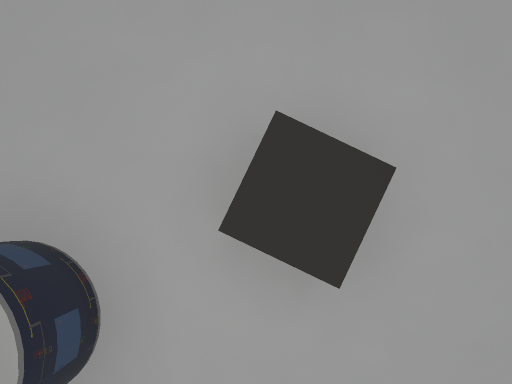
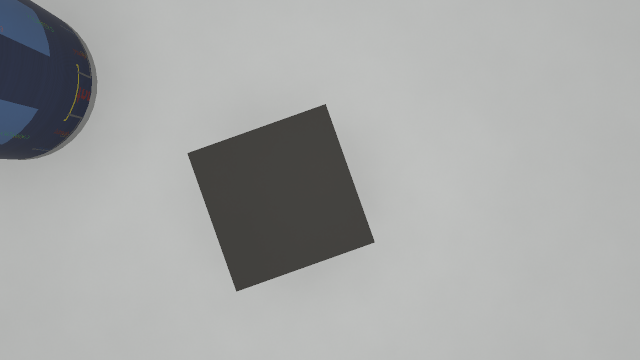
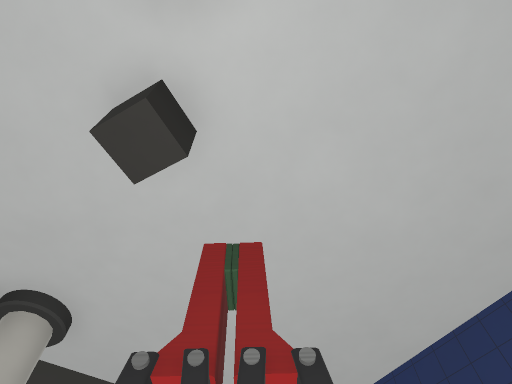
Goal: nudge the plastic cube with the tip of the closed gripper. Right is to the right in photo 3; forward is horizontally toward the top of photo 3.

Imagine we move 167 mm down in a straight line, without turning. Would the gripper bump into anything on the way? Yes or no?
No
